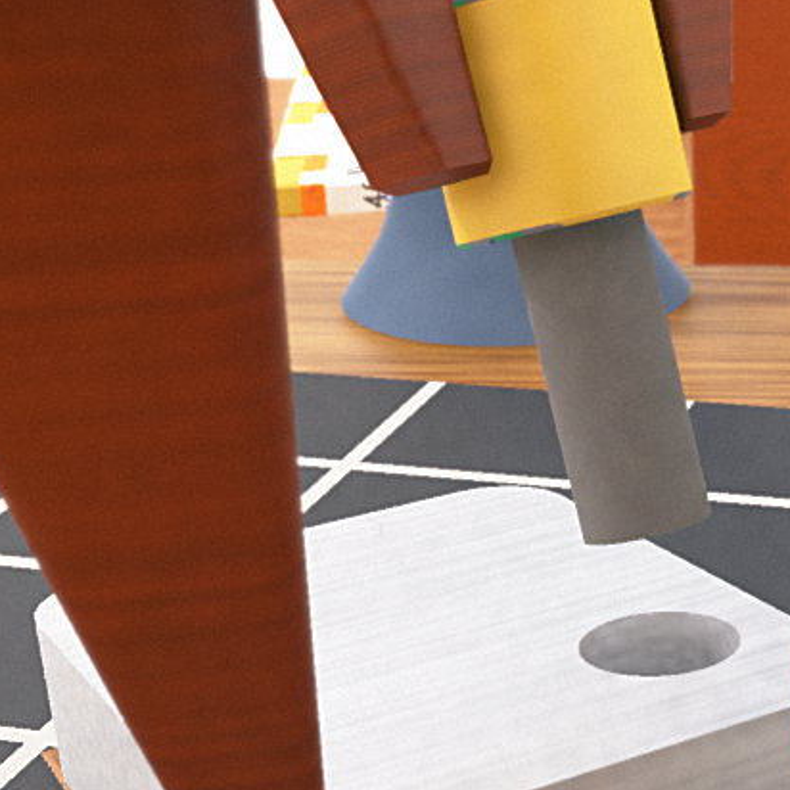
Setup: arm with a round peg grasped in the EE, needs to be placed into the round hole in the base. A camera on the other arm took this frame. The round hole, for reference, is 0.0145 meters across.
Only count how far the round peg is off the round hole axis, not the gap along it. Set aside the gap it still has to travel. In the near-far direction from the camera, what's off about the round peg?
It's too near the camera.
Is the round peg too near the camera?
Yes
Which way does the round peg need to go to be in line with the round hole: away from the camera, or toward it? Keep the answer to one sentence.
It needs to go away from the camera.
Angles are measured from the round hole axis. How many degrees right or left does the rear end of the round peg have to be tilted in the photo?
10° right.
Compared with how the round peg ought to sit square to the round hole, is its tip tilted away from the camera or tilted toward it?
Toward it
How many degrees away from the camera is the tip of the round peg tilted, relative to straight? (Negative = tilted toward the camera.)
-11°
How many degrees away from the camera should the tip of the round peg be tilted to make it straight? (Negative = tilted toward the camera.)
11°
